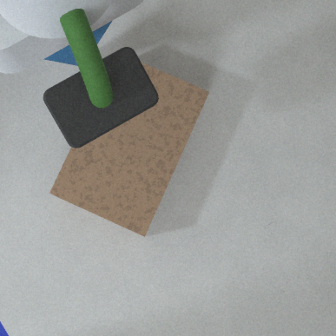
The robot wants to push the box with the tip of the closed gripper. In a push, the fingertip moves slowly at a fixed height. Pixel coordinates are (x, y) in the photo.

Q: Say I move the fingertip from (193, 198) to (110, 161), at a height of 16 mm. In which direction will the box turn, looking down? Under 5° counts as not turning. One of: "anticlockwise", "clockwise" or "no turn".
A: clockwise
